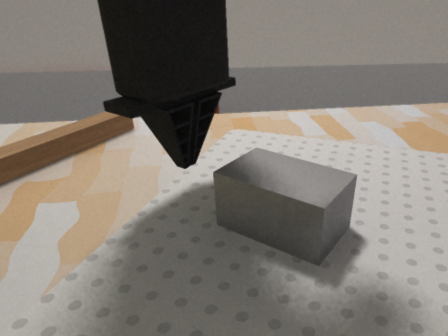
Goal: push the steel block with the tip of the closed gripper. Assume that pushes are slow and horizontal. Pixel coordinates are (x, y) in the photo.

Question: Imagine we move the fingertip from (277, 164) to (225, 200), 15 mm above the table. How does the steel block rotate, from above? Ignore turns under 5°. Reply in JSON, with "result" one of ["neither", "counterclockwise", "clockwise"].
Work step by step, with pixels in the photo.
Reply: In the photo, it goes mostly left.
The center of mass is at (284, 200). Projected to the push's height, it's at (284, 206).
The push's line passes above the center of mass.
Pushing left, above the center of mass, turns it counterclockwise.
Answer: {"result": "counterclockwise"}
